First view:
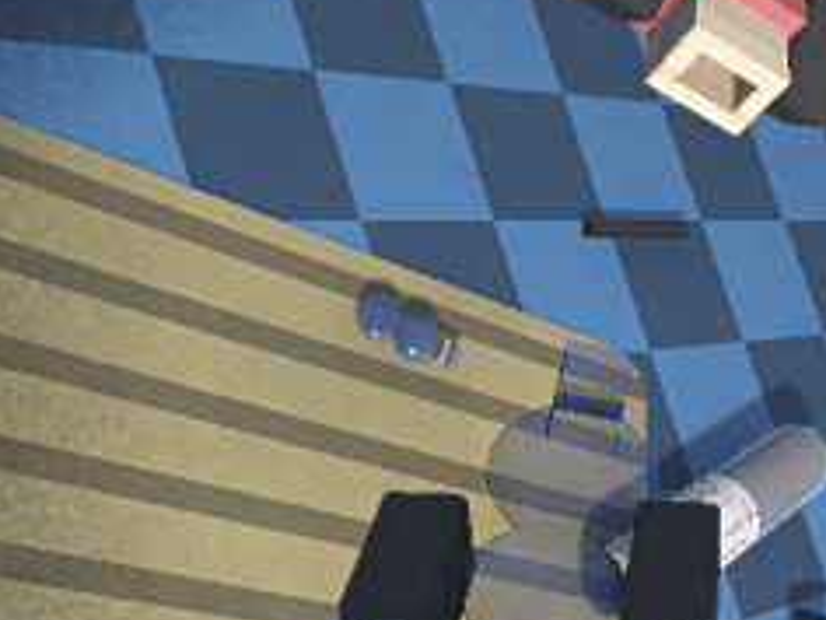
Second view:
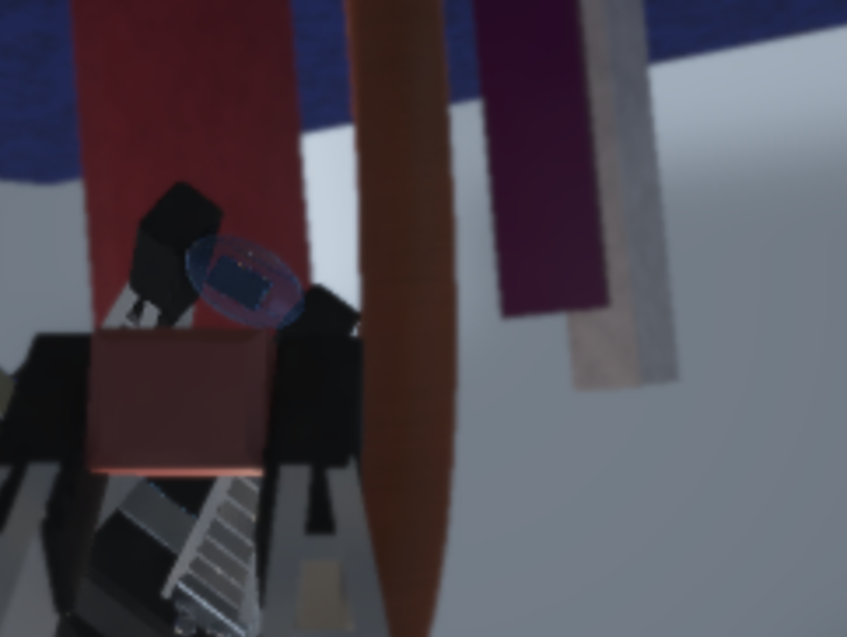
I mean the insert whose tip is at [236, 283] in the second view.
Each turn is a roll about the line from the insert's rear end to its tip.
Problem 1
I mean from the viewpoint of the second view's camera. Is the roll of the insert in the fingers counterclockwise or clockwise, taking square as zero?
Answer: counterclockwise
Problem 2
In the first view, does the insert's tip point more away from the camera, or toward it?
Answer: away
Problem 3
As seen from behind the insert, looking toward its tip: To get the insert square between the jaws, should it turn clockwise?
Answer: no
